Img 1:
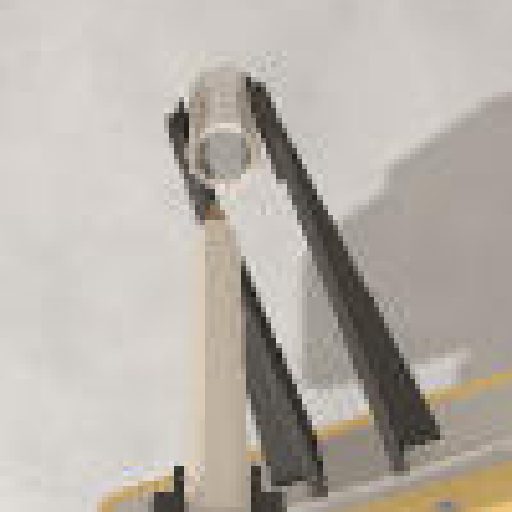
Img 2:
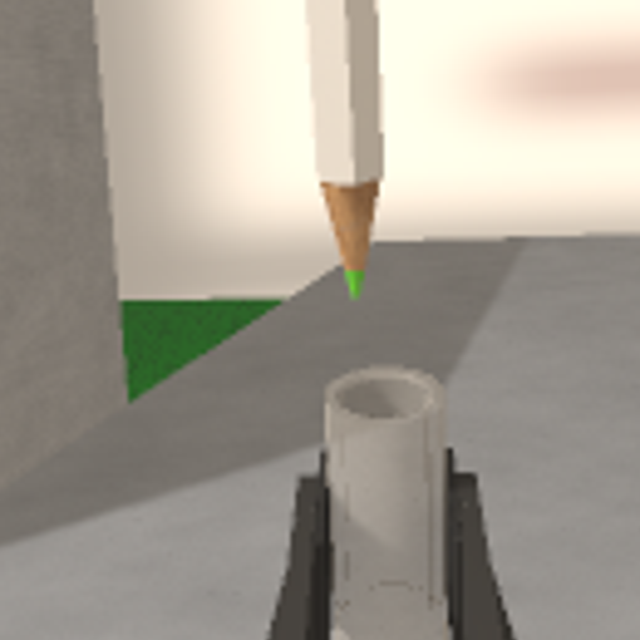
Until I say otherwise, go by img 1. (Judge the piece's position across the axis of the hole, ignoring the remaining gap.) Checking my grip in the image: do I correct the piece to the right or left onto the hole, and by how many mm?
Right, 1.7 mm
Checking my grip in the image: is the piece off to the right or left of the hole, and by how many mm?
Left, 1.7 mm
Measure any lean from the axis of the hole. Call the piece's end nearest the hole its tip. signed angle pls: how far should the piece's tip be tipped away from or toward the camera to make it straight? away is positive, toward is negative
+2°
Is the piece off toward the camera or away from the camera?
away from the camera
